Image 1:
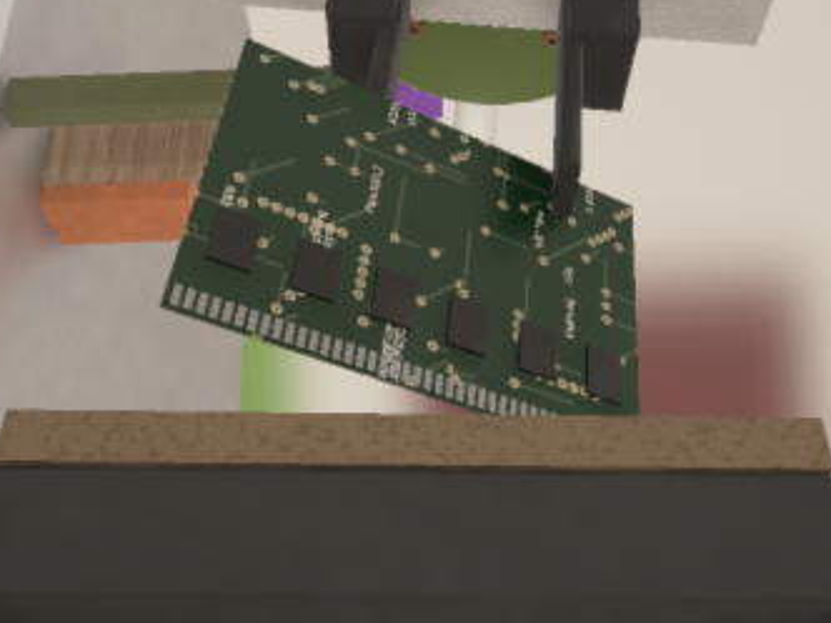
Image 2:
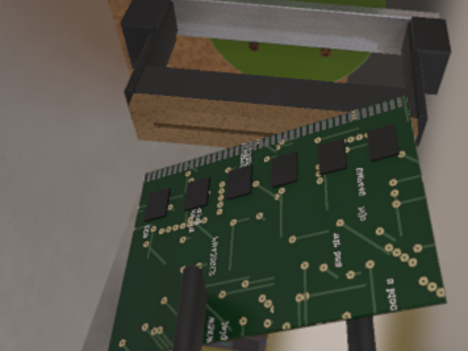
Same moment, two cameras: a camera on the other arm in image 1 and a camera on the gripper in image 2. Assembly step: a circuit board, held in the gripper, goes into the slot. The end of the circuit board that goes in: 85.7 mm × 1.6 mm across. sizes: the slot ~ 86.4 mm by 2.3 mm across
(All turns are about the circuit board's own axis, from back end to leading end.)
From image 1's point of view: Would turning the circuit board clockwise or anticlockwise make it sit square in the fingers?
Anticlockwise
